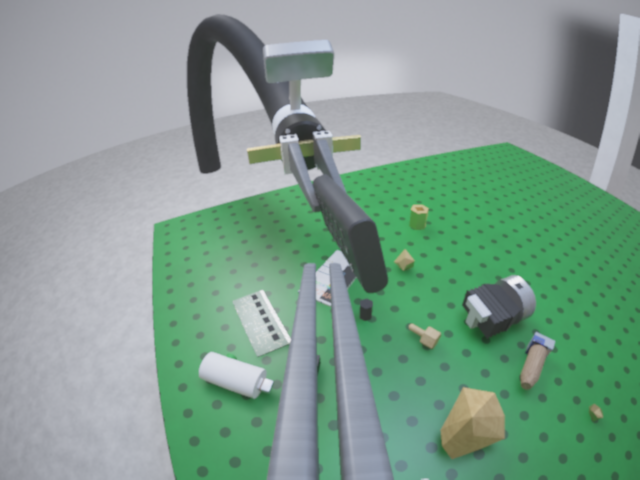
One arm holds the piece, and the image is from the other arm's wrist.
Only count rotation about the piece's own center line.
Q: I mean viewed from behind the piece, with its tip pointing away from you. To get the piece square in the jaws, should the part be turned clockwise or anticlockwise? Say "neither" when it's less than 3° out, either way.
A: Anticlockwise
